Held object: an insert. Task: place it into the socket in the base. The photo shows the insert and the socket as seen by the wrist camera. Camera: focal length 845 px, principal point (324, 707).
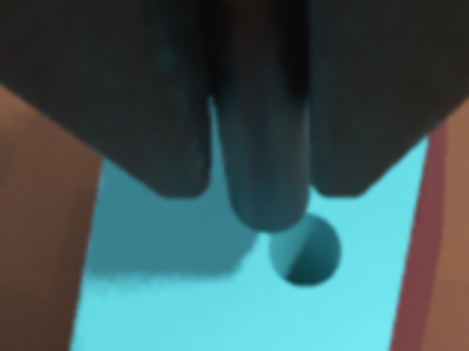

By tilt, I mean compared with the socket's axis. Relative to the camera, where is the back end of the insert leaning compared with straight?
Away from the camera
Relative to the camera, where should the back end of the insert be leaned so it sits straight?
Toward the camera
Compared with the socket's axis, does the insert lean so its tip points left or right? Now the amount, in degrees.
right, 2.8°
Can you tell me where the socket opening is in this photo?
(305, 250)
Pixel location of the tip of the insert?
(269, 192)
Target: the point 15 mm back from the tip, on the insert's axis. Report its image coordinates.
(256, 43)
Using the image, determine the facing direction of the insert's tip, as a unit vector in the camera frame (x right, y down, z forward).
[-0.01, 0.00, 1.00]
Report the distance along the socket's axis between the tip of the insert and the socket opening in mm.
9.4 mm
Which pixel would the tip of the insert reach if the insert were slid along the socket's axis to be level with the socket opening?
(270, 251)
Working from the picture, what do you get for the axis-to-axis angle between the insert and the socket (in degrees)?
3.9°
